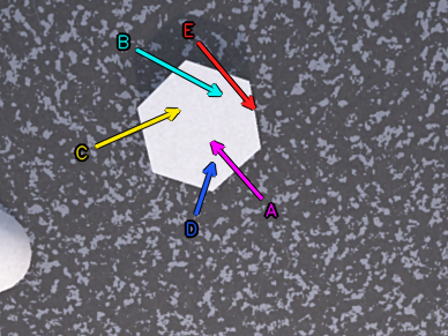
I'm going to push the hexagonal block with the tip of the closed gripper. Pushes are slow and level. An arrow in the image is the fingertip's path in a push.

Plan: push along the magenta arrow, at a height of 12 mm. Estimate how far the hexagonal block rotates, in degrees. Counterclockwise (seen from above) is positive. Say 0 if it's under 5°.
0
